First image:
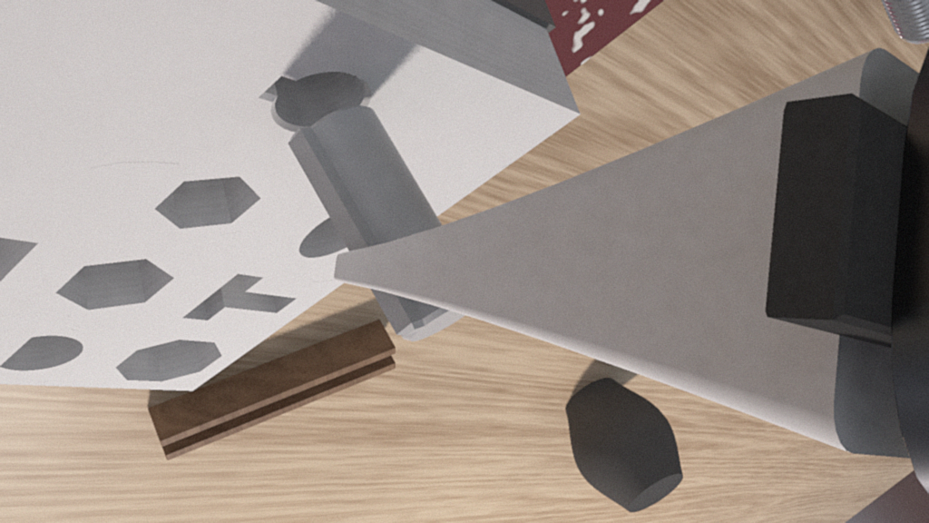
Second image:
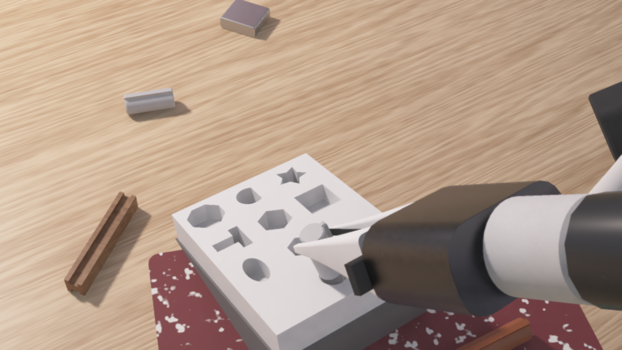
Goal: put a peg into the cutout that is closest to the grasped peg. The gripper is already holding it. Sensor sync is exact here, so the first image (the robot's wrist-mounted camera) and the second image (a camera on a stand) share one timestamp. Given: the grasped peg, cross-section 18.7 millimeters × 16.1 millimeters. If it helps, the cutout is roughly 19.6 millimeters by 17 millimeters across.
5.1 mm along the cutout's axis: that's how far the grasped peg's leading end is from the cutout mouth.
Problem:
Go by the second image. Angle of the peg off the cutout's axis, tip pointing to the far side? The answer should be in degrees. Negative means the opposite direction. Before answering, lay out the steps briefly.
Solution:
Tip at (330, 270)
30 mm back along its center line: (317, 243)
If it were straight, that would be at (326, 234)
The difference has a component of 6.3 px to the near side
At about 1.05 px/mm, that's 6.3 / 1.05 = 6.0 mm
Its back end leans asin(6.0 / 30) = 12° that way, so its tip points to the far side
=> +12
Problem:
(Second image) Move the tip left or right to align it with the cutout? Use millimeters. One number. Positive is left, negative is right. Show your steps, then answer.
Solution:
Tip at (330, 270), cutout at (333, 274)
Gap along the axis ≈ 5.1 mm
Pushed straight in, it lands at (331, 275)
Its miss has a component of 2.1 px left
Scale that way ≈ 1.55 px/mm
Offset = 2.1 / 1.55 = 1.4 mm
=> -1.4
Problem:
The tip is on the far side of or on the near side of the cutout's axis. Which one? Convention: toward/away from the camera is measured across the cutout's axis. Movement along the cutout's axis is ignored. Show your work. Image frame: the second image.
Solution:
The second image: tip at (330, 270), cutout at (333, 274)
The first image: tip at (334, 128), cutout at (321, 103)
Let g be the gap along the axis, d the offset away from the second image's camera, and s the offset to the right in the second image
s ≈ -1.3 mm
In the second image it looks 3.3 mm out along the axis: 0.73 g + 0.68 d = 3.3
In the first image it looks 1.0 mm across the axis (right is positive): -0.98 d - 0.21 s = 1.0
Solving: g = 5.2 mm, d = -0.7 mm
=> near side
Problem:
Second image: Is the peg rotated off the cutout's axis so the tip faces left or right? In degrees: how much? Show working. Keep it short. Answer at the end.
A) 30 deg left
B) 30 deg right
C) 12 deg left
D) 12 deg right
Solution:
Tip at (330, 270)
30 mm back along its center line: (317, 243)
If it were straight, that would be at (326, 234)
The difference has a component of 10.3 px left
At about 1.62 px/mm, that's 10.3 / 1.62 = 6.4 mm
Its back end leans asin(6.4 / 30) = 12° that way, so its tip points right
=> D
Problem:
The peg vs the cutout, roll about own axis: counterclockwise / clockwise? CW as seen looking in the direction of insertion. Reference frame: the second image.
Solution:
counterclockwise
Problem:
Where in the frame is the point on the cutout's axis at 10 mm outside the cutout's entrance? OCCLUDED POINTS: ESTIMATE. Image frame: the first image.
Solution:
(333, 148)
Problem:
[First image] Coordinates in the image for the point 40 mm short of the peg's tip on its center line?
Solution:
(441, 313)
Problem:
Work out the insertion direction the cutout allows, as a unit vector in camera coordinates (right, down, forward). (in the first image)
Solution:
[-0.28, -0.87, 0.40]
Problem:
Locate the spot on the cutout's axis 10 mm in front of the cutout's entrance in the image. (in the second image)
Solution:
(332, 263)
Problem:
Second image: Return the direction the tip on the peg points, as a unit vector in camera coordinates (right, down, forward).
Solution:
[0.30, 0.63, 0.72]
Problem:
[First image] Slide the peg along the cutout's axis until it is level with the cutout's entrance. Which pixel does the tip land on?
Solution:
(327, 105)
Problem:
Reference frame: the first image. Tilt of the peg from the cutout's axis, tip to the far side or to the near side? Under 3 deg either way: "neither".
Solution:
near side
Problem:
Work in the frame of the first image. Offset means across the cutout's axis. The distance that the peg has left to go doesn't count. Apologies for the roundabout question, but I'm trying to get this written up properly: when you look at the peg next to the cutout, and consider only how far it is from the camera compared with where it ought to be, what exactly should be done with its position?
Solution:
Move it closer to the camera
